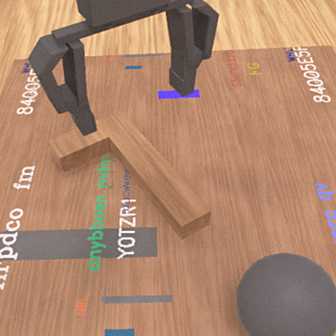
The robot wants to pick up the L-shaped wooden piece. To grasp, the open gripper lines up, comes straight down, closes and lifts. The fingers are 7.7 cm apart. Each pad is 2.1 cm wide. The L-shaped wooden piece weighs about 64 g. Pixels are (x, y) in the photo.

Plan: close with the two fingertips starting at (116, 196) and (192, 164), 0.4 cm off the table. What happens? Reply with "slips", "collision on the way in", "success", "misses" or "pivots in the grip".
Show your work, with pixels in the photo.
Way in: clear.
The fingers overlap it by 1.5 cm from their tips.
Width at the pads: 2.9 cm
Once gripped, the pads press on it head-on.
Weight: about 64 g
Center of mass: (129, 162), 3.0 cm horizontally from the middle of where it's gripped
The pads can hold that.
Answer: success
